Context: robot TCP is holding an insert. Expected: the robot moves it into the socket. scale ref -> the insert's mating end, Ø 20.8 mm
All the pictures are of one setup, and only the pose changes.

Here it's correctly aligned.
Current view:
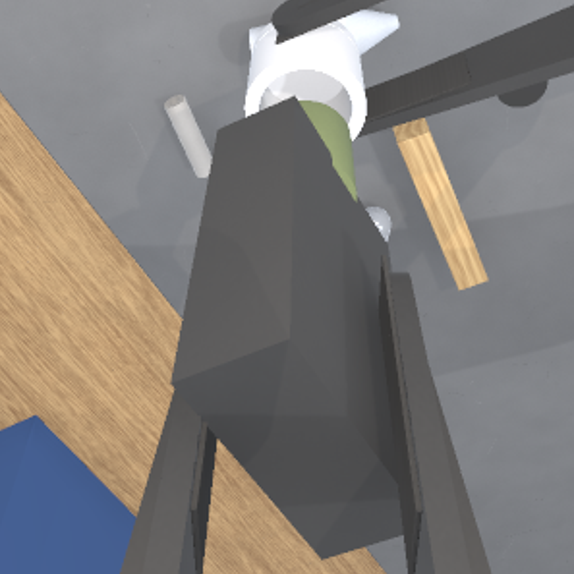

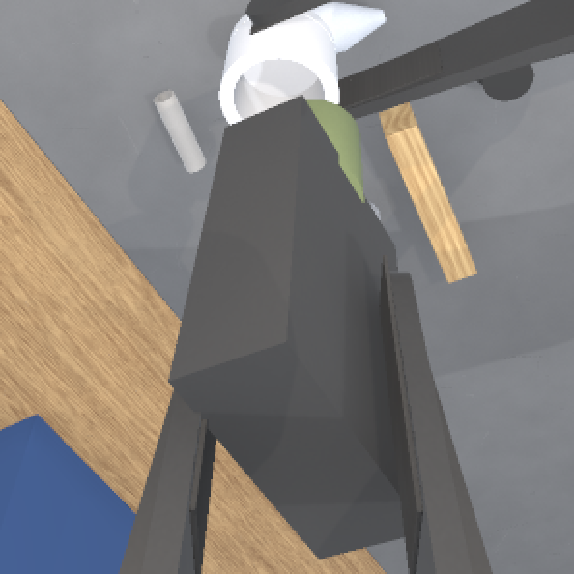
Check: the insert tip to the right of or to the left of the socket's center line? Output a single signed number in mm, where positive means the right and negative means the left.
8.7
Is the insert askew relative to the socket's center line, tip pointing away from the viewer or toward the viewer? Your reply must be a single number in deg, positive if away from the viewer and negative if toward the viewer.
-0.7
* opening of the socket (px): (279, 98)
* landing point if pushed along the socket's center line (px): (314, 99)

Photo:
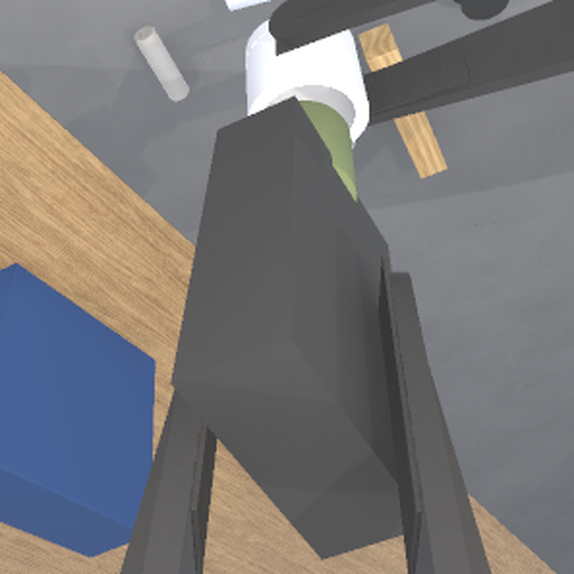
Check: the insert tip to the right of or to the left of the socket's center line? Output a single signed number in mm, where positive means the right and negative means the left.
-1.3
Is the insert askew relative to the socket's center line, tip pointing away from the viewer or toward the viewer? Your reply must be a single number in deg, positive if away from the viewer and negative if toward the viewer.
12.8
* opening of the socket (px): (309, 118)
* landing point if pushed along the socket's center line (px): (302, 108)

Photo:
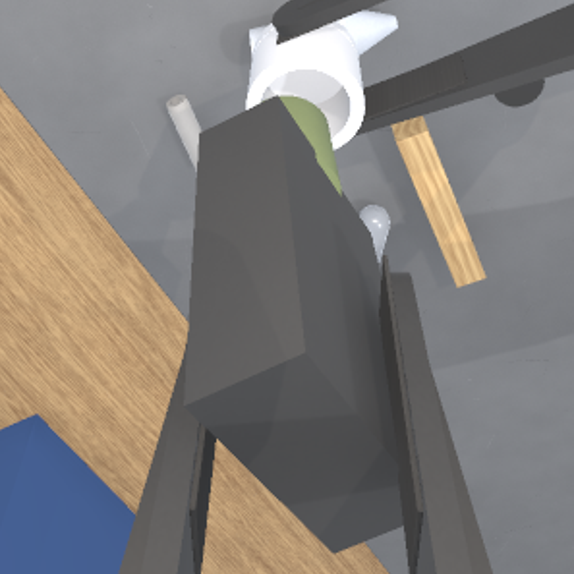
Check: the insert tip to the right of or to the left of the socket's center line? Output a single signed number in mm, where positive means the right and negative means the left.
-5.2
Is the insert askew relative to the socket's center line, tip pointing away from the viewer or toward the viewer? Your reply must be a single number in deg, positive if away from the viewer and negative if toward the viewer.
-2.2
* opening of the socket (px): (305, 108)
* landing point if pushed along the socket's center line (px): (285, 94)

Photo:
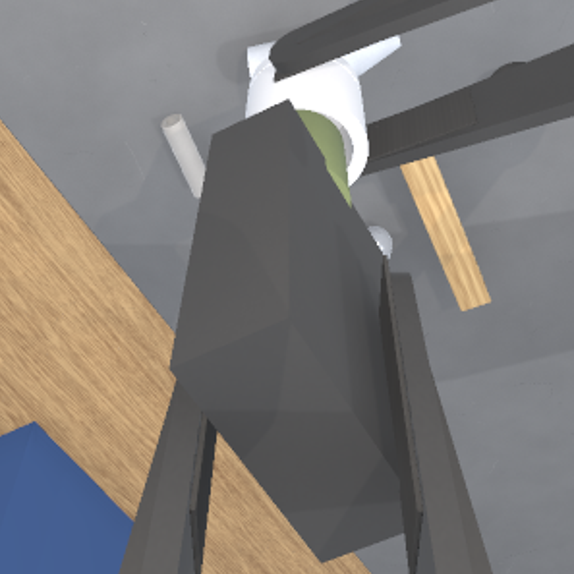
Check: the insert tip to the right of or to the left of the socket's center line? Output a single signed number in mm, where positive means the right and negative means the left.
-1.3
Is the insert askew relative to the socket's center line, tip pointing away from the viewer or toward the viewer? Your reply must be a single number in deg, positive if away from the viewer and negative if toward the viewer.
3.7
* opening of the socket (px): (304, 150)
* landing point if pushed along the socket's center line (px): (299, 143)

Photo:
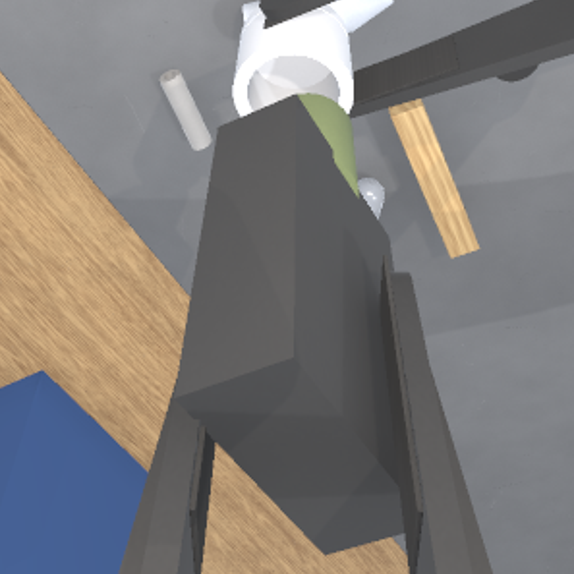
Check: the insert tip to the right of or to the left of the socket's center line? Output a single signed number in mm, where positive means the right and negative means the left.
3.2
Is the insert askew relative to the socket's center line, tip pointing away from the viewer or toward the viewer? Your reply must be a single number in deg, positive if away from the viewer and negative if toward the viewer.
-0.5
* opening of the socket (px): (293, 93)
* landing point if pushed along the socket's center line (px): (306, 94)

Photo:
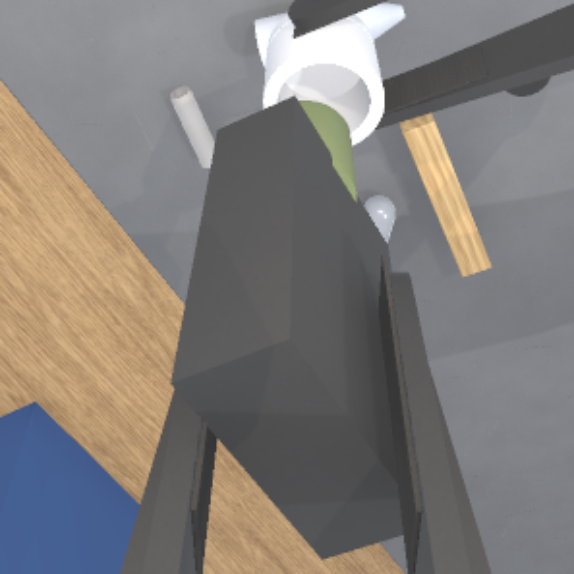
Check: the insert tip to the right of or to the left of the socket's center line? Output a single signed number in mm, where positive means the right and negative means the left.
-4.7
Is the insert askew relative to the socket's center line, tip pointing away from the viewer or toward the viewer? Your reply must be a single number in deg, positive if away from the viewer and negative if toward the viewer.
1.0
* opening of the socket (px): (324, 102)
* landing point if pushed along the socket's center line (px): (305, 107)

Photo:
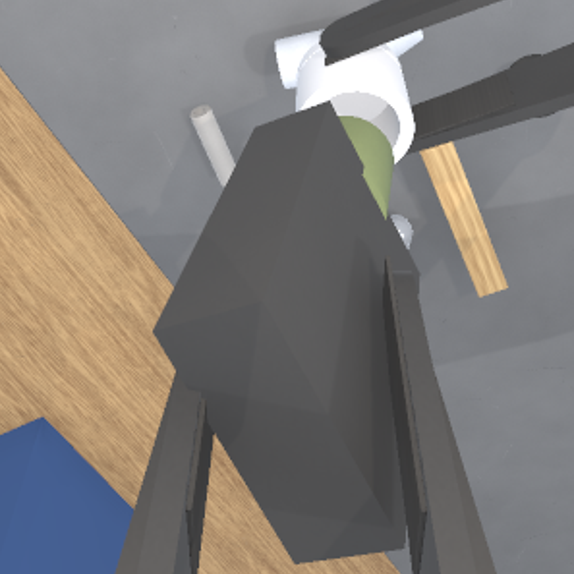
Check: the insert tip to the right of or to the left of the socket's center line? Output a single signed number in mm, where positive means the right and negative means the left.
-1.9
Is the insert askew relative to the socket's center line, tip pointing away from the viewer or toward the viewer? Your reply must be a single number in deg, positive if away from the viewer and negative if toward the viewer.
6.8
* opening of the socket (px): (354, 129)
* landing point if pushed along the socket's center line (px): (346, 117)
